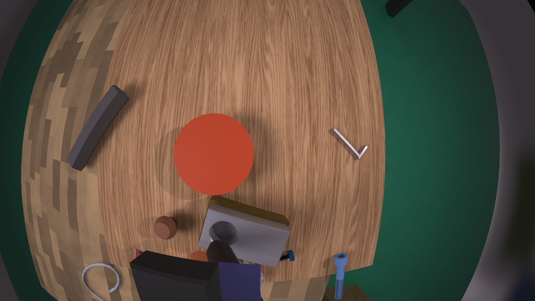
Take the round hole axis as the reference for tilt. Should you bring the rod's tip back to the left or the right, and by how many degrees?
The right, 16°
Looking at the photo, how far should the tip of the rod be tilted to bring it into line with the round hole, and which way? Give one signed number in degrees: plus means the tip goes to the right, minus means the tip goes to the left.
16°
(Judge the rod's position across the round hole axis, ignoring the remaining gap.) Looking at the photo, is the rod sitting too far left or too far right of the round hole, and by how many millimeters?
Too far left, 3 mm
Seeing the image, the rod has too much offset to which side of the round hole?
The left
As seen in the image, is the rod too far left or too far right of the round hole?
Too far left
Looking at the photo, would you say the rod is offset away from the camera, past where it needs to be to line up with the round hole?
Yes
